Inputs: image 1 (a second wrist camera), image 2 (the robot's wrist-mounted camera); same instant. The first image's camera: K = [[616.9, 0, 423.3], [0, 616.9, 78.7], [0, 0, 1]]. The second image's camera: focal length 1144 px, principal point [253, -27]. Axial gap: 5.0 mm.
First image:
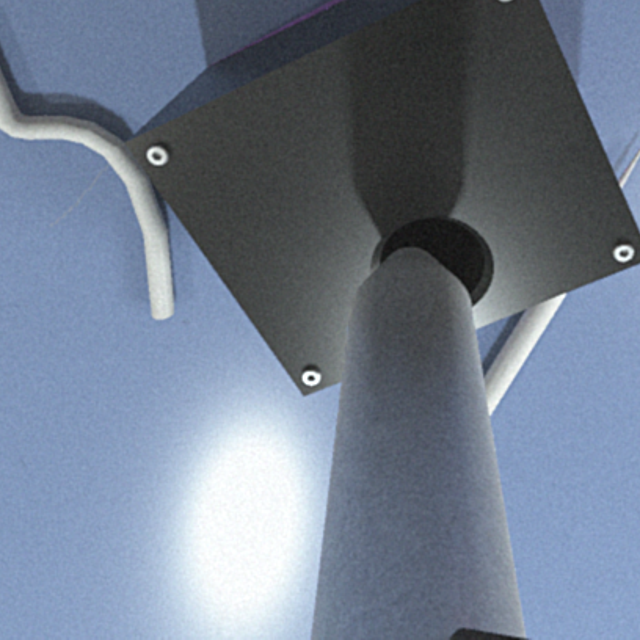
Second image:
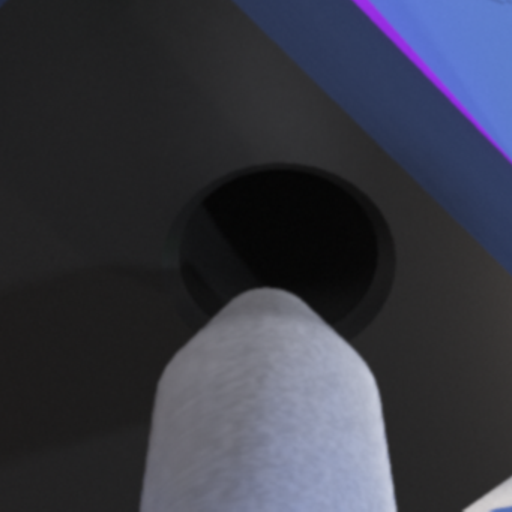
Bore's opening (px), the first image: [432, 269]
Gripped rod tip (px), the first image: [410, 270]
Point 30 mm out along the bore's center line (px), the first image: [434, 365]
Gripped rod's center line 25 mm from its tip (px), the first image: [411, 350]
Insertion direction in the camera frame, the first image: [0.00, -0.32, 0.95]
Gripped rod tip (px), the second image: [266, 330]
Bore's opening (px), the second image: [279, 265]
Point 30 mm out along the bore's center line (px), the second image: [289, 437]
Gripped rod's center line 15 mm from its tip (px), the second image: [267, 412]
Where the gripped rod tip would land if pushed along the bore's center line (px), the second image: [265, 305]
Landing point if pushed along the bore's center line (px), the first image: [410, 257]
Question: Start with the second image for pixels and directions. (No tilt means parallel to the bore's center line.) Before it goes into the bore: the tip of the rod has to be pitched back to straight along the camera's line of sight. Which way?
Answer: Toward the lens
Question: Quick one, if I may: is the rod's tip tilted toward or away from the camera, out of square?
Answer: Away
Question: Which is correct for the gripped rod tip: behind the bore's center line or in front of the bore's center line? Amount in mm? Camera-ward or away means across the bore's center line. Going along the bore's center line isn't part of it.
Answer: Behind, 6 mm
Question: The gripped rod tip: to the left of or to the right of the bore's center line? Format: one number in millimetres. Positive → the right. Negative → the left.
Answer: -2
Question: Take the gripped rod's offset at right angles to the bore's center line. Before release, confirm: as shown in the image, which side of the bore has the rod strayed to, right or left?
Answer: Left
